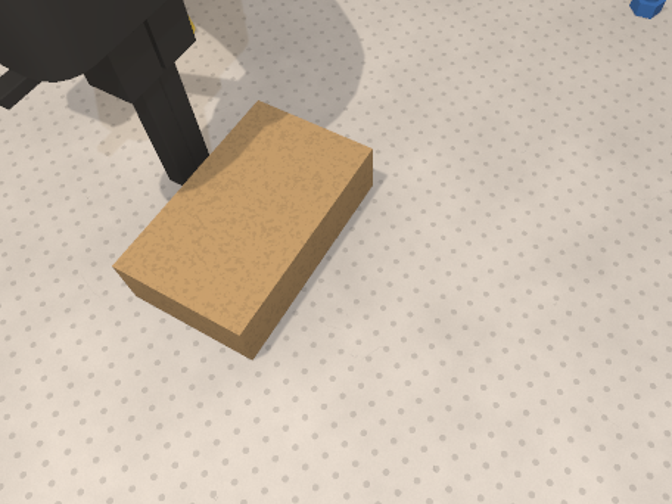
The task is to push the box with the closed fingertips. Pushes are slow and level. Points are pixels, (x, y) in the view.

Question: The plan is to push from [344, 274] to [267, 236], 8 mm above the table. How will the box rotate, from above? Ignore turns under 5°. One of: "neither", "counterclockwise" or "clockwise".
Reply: neither
